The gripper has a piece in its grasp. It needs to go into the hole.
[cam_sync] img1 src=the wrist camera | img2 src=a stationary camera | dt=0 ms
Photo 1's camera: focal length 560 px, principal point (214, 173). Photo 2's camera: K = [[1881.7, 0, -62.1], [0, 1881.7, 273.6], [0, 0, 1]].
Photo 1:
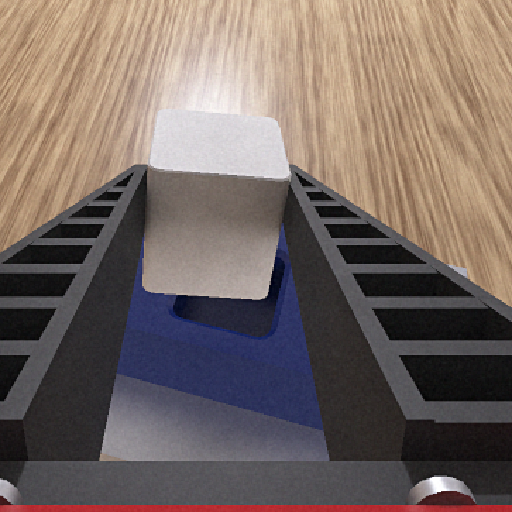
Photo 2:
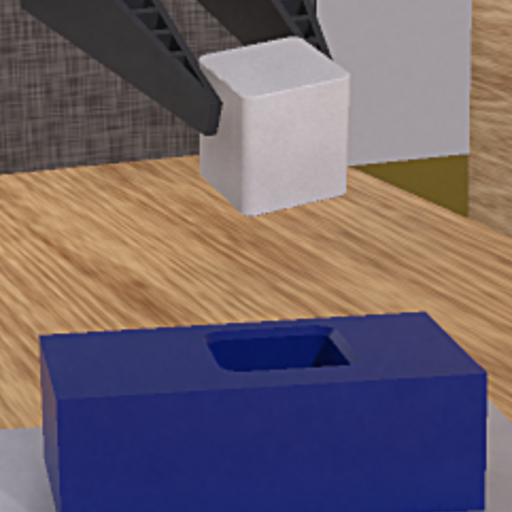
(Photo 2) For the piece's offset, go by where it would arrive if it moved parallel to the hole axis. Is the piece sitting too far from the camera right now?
Yes
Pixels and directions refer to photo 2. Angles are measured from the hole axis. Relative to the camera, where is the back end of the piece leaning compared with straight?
Toward the camera
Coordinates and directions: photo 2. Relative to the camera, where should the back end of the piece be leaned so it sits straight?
Away from the camera
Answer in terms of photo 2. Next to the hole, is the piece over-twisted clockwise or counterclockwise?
counterclockwise
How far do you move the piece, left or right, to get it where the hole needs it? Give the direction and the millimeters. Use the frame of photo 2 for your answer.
1.6 mm right
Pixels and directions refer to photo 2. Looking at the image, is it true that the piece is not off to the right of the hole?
Yes
